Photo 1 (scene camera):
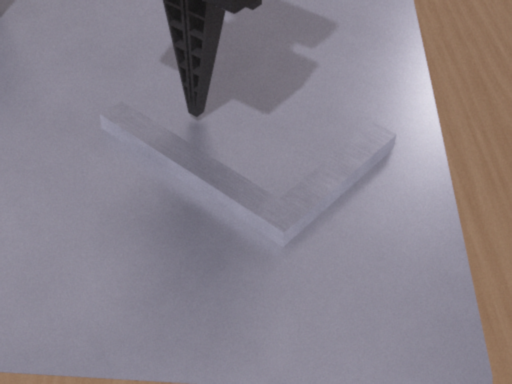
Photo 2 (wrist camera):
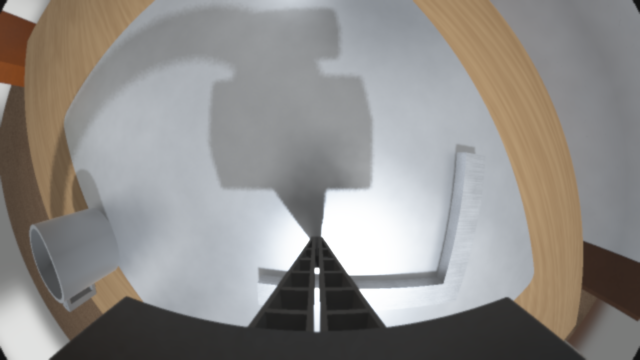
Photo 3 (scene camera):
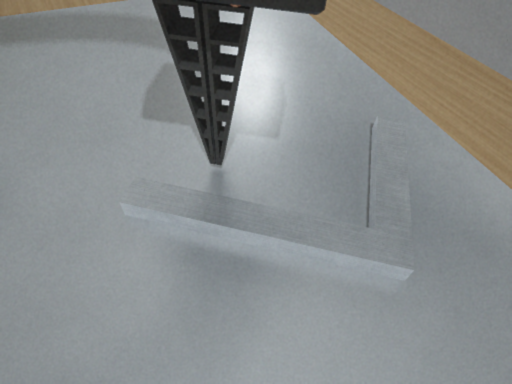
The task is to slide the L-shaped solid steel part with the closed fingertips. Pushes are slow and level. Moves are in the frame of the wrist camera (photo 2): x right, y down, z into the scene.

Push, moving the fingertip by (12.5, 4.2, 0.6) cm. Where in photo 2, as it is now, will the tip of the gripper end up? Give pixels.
(462, 277)

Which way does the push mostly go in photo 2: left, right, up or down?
right

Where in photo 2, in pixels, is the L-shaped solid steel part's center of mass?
(406, 268)

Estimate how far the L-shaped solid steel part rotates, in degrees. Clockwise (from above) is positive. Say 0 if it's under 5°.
0
